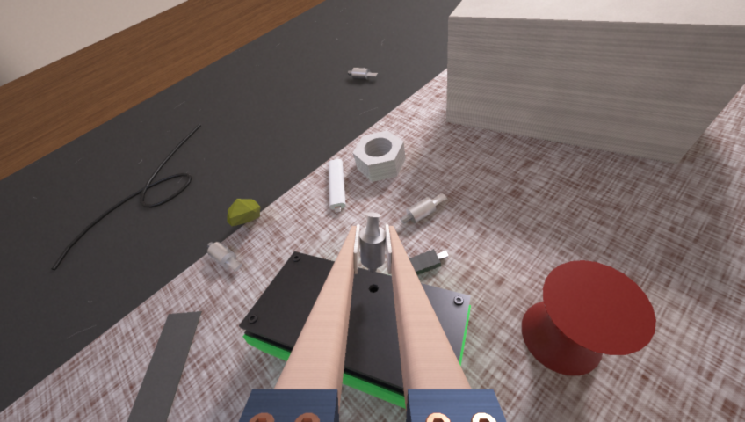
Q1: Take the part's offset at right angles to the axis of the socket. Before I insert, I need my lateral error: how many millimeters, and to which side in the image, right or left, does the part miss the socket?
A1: 1 mm, right
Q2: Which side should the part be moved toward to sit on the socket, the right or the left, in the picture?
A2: left
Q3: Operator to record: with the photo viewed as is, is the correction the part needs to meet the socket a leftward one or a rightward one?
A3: Leftward
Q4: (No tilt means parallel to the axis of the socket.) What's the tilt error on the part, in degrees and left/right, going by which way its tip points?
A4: 5° left
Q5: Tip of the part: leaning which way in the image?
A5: Left
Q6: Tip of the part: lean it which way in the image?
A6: Right
